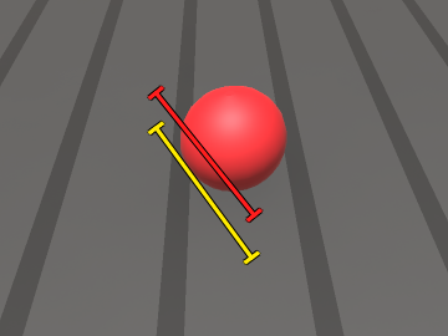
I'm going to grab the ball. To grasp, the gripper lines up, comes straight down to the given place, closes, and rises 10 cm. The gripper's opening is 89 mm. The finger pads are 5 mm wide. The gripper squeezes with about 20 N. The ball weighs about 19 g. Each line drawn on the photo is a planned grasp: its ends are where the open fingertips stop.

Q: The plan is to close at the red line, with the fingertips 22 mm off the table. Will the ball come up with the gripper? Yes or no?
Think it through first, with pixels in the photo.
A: Open fingertips: [155, 92] and [254, 215]
Way in: clear.
The fingers overlap it by 14 mm from their tips.
They meet a corner or a slope.
That's too steep for friction to hold.
Answer: No
